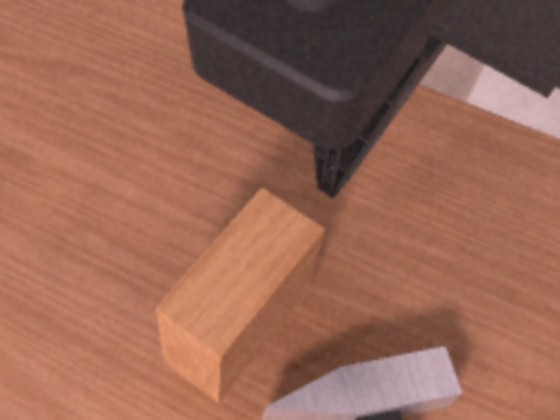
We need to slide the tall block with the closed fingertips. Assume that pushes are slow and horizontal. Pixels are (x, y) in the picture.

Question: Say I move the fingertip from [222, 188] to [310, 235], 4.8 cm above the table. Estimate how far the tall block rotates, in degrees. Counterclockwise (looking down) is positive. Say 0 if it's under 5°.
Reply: -38

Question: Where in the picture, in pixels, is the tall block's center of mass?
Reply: [239, 299]

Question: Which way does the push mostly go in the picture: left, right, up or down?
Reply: right
